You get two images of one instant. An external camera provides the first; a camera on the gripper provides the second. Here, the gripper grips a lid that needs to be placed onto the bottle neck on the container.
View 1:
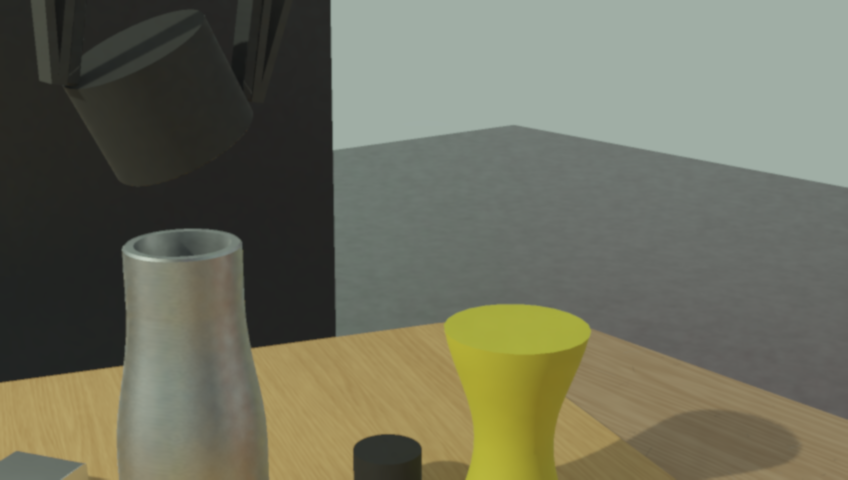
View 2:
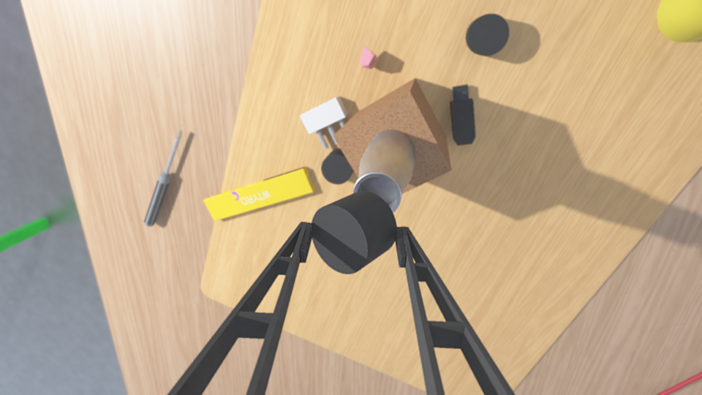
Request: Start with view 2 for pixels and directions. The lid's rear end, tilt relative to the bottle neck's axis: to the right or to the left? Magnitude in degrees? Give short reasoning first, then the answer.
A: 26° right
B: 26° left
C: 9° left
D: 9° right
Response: Leading end at [368, 222]
20 mm back along its center line: [339, 239]
If it were straight, that would be at [361, 246]
The difference has a component of 22.8 px to the left
At about 2.59 px/mm, that's 22.8 / 2.59 = 8.8 mm
Its rear end leans asin(8.8 / 20) = 26° that way, so its leading end points to the right
Answer: B
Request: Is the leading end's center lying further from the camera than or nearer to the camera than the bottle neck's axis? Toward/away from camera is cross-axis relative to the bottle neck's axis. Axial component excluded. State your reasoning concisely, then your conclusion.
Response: View 2: leading end at [368, 222], bottle neck at [376, 195]
View 1: leading end at [185, 144], bottle neck at [182, 243]
Let g be the gap along the axis, d the offset away from view 2's camera, and s the offset to the right in view 2
s ≈ 0.6 mm
In view 2 it looks 12.0 mm out along the axis: 0.4 g + 0.92 d = 12.0
In view 1 it looks 19.0 mm out along the axis: 0.96 g - 0.26 d + 0.06 s = 19.0
Solving: g = 20.8 mm, d = 4.0 mm
Answer: further
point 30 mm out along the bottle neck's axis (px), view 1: [174, 93]
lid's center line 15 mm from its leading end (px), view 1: [148, 76]
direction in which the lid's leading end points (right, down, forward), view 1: [0.35, 0.79, 0.50]
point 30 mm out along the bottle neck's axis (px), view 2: [366, 224]
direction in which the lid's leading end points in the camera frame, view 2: [0.61, -0.27, 0.74]
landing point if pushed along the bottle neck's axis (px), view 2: [375, 203]
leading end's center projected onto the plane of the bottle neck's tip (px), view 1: [191, 248]
